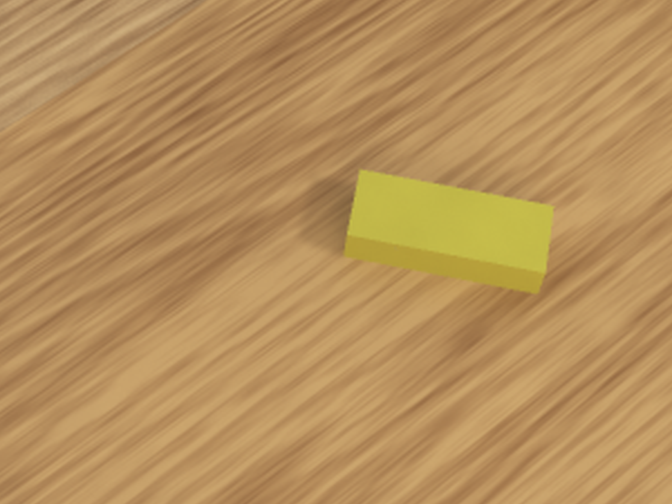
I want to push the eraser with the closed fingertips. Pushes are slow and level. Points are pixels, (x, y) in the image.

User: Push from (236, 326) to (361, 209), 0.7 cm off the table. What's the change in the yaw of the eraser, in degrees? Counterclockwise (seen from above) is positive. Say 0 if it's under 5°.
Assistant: -16
